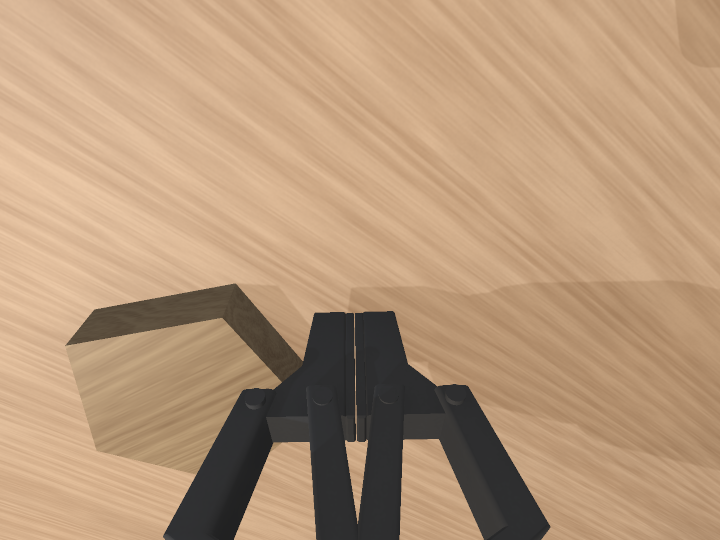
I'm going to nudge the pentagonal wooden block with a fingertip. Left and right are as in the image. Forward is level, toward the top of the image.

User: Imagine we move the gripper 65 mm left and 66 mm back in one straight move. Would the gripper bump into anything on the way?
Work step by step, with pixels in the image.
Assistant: Path of the gripper's tip: [354, 325] to [175, 472]
Height above the table: 13 mm to 13 mm
After 13 mm, a finger hits the pentagonal wooden block at [277, 377].
Answer: Yes.
